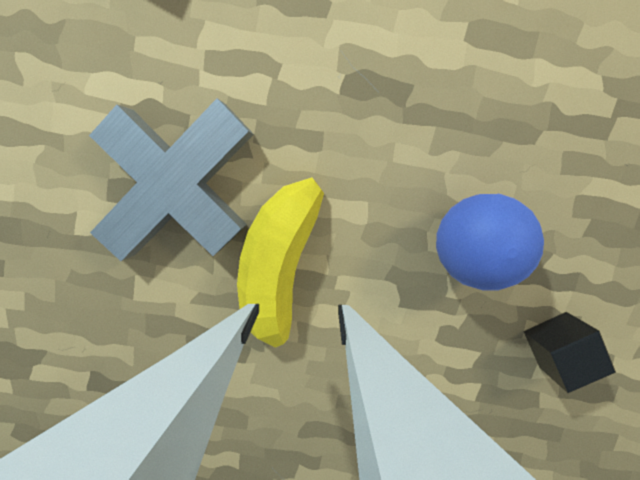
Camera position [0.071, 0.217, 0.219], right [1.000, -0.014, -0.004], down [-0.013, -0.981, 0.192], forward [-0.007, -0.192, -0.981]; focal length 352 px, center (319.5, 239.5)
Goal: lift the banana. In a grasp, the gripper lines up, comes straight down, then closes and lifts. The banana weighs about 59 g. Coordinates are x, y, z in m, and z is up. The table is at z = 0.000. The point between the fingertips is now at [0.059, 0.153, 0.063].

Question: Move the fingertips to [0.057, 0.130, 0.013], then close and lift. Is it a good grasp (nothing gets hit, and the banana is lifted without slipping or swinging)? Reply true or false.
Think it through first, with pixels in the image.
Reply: Open fingertips: [270, 312] and [330, 313]
Their height above the table: 0.013 m
Way in: a finger hits the banana at [265, 319].
Answer: false

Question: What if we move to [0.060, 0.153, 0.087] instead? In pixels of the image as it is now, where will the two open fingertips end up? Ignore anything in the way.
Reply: [249, 330] and [341, 331]

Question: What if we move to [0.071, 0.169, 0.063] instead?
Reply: [283, 276] and [363, 277]
